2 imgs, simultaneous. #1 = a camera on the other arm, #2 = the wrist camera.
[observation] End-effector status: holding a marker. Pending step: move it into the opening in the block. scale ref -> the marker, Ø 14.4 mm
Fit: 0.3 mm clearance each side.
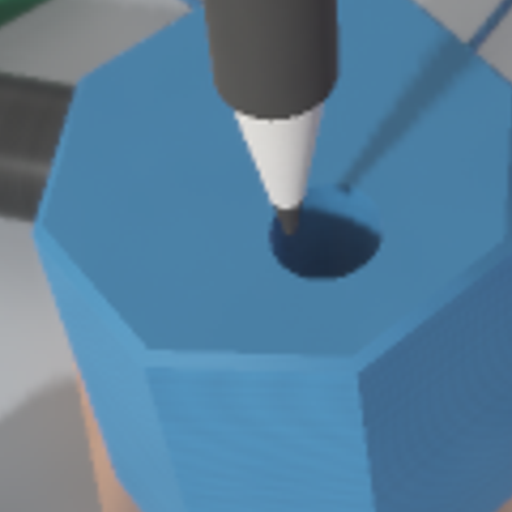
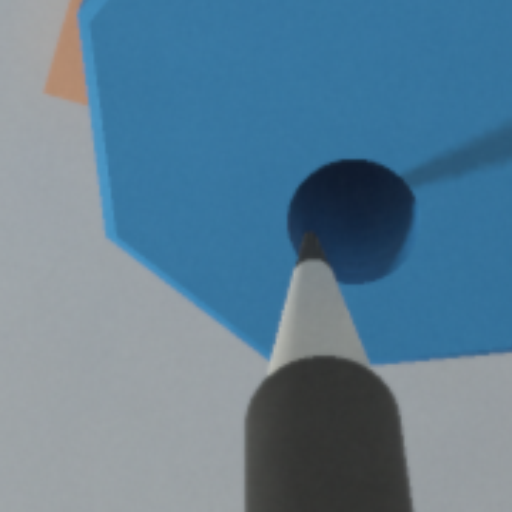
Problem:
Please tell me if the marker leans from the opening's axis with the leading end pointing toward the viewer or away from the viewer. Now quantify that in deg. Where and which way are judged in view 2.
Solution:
Toward, 4 degrees
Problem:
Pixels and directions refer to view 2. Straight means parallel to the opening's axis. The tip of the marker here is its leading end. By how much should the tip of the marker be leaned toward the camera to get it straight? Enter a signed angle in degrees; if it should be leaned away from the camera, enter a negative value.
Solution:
-4°
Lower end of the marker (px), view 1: [290, 230]
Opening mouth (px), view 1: [326, 231]
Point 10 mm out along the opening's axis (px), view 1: [320, 185]
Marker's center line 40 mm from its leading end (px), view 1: [273, 36]
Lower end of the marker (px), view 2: [310, 237]
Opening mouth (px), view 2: [353, 222]
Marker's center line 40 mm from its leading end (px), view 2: [325, 467]
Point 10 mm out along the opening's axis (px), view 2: [357, 262]
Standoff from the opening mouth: 4.3 mm
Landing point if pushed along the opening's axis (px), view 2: [309, 220]
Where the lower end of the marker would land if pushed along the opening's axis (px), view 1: [293, 249]
